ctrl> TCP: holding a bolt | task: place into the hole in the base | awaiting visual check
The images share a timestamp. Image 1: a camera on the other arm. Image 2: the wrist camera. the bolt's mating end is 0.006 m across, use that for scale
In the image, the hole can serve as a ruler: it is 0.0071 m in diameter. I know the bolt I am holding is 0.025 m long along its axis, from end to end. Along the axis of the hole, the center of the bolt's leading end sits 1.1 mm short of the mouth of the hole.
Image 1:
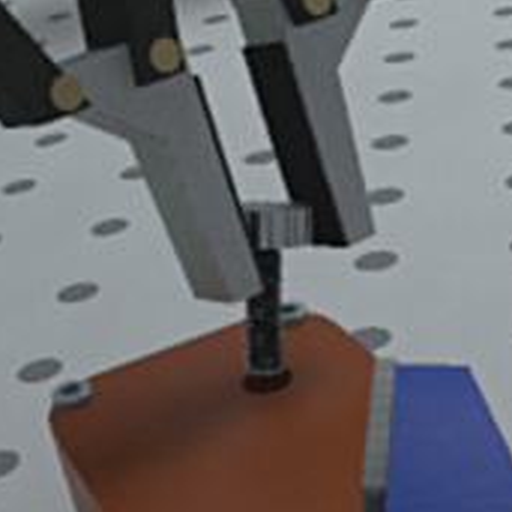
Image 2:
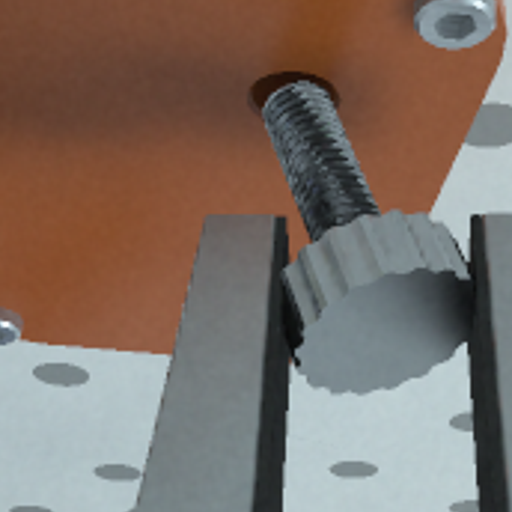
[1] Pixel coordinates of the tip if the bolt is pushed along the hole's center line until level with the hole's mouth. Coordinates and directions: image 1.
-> (265,377)
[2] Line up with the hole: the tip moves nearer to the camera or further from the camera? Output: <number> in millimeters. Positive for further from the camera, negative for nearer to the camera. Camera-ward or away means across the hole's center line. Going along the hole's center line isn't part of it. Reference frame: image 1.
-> -0.7
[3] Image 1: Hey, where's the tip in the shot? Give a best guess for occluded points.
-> (263,371)
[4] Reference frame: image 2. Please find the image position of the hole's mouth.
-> (293,99)
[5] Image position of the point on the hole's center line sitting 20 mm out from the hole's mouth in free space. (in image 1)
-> (241,259)
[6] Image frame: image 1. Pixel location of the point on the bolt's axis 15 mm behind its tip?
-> (263,270)
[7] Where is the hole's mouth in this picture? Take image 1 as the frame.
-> (267,379)
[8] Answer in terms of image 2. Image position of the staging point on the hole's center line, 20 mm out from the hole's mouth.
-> (284,311)
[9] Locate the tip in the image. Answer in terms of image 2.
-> (294,105)
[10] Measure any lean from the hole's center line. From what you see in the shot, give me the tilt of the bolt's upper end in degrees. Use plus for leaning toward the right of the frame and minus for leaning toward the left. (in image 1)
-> 11.6°
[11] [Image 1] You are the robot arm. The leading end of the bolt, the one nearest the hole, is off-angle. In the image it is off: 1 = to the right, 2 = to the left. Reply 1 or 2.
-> 2
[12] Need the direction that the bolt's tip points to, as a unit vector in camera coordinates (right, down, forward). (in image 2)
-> [-0.31, -0.68, 0.67]
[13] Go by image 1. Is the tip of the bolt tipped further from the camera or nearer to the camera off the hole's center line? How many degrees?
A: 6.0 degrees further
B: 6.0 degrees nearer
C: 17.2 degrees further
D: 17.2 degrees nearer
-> D
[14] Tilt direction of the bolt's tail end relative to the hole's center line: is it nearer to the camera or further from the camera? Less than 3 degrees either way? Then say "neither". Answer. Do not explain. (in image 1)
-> Further
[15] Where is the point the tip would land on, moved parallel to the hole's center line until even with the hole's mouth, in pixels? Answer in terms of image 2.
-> (295,94)
